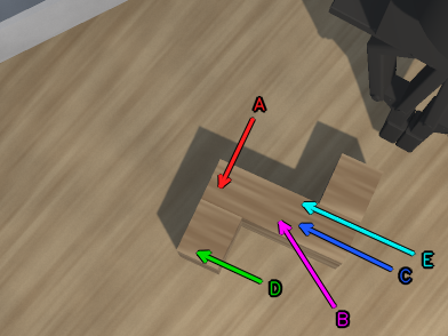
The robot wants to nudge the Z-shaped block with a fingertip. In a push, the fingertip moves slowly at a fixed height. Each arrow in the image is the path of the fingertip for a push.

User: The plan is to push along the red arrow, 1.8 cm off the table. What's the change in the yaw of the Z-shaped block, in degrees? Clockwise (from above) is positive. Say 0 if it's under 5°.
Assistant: -18
